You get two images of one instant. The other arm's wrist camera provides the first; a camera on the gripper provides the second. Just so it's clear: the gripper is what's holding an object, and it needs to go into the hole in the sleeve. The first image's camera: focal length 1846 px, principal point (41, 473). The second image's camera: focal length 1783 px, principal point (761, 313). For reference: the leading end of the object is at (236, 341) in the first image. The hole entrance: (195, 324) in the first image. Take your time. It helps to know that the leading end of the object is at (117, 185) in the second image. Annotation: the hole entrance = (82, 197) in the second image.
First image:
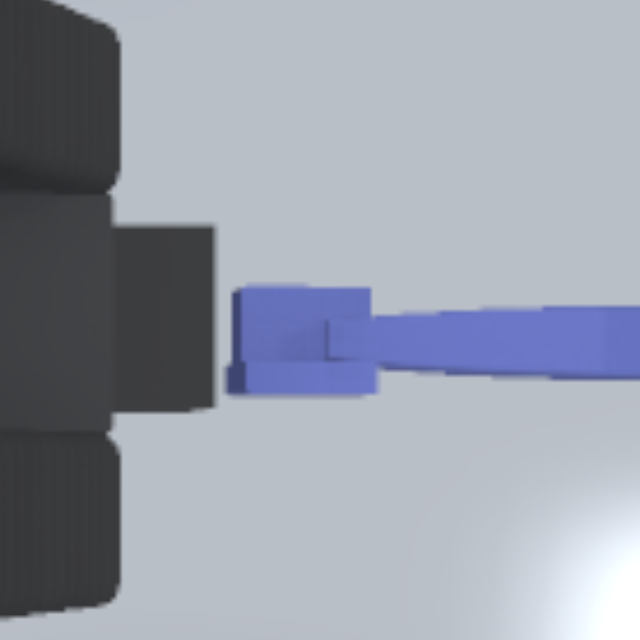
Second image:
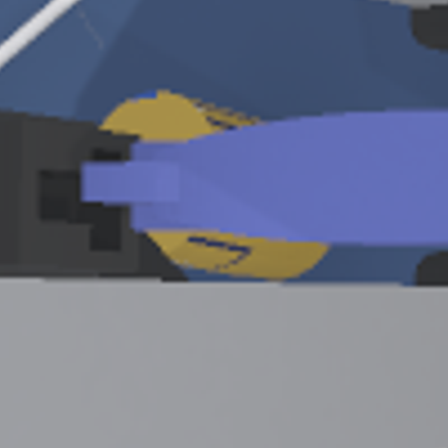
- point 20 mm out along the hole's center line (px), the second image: (271, 187)

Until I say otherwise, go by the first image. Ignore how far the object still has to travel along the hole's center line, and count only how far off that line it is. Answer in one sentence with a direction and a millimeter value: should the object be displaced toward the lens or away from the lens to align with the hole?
It should be displaced 0.9 mm toward the lens.
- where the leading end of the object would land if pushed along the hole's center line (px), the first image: (192, 340)
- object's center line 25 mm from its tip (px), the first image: (616, 344)
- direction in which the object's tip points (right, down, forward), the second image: [-0.86, -0.02, 0.50]
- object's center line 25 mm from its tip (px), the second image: (364, 180)
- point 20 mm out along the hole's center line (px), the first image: (502, 327)

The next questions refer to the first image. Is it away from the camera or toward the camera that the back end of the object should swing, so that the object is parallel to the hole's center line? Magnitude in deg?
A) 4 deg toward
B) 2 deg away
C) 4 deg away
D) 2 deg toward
B

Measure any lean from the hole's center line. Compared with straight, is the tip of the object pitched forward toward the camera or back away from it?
The tip is pitched back away from the camera.
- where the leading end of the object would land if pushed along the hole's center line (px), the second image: (93, 186)

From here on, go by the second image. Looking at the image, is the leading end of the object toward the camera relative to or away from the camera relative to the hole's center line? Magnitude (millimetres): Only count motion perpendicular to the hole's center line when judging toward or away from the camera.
away, 1.1 mm
